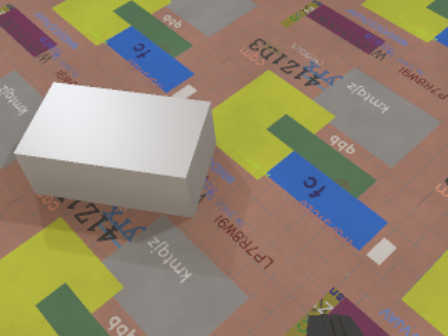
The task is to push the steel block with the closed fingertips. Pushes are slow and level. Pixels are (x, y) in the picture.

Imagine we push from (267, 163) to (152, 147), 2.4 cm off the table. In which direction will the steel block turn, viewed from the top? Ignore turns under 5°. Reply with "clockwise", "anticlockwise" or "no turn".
no turn
